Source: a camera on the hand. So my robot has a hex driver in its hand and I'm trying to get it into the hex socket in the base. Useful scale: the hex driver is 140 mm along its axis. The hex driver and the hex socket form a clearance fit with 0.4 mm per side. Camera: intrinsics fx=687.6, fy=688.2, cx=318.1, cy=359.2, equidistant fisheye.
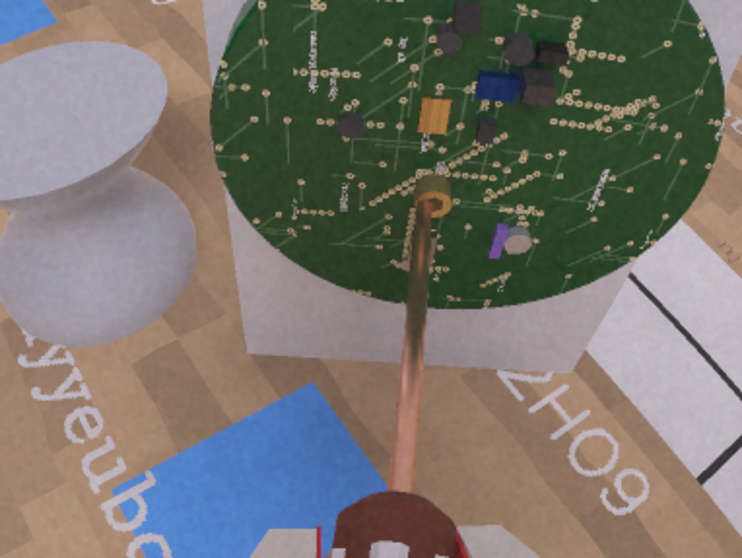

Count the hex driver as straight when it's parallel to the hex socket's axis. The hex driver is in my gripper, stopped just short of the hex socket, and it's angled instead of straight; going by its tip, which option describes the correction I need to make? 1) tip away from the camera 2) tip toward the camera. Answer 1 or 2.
2

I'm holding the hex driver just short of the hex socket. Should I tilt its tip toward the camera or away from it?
Toward the camera.

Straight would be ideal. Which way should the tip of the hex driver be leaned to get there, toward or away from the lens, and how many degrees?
Toward the lens, 8°

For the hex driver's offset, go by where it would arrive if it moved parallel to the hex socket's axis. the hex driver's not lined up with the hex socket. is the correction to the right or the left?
to the right

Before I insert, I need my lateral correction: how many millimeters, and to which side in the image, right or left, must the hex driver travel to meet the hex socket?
2.1 mm, right

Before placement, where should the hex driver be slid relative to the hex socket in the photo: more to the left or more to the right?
It should be slid more to the right.

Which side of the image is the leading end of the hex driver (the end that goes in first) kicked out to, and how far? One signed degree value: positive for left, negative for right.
-4°
